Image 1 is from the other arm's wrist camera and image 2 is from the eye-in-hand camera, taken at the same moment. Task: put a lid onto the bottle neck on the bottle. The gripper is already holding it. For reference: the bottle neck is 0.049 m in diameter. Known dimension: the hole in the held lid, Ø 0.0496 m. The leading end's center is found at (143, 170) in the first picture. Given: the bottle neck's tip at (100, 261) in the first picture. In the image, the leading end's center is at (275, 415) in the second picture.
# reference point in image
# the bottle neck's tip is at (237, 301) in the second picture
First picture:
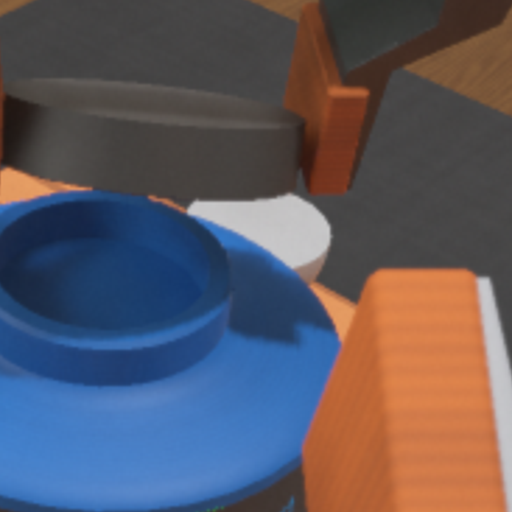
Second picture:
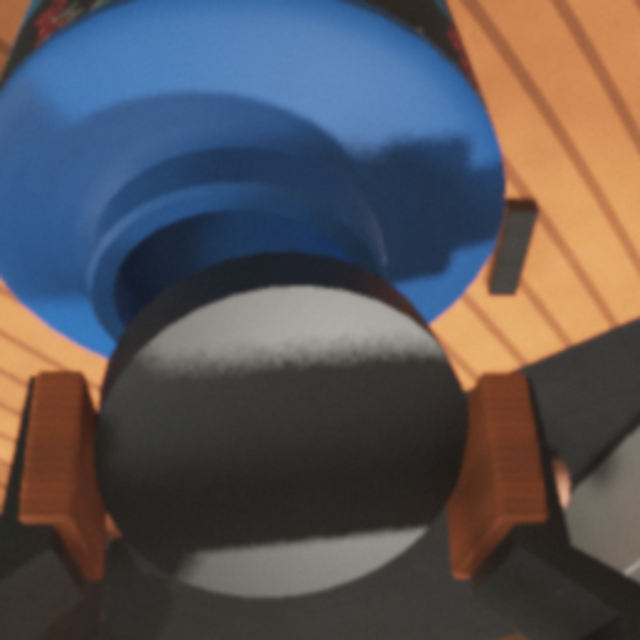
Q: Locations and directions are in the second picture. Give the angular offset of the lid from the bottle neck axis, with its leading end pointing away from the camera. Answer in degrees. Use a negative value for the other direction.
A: 22.9
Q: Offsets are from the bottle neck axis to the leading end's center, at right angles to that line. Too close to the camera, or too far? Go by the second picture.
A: Too far.
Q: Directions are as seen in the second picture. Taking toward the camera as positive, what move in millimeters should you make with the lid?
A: 2.1 mm
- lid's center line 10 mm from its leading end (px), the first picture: (150, 112)
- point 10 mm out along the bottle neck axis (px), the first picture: (104, 216)
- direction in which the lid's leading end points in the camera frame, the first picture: [-0.09, 0.94, 0.34]
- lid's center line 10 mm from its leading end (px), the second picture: (284, 454)
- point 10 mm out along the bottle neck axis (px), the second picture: (237, 350)
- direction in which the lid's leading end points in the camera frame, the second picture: [-0.09, -0.60, 0.79]
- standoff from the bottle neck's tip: 20.8 mm
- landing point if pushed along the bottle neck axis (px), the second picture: (272, 309)
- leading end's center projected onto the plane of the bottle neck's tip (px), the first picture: (133, 267)
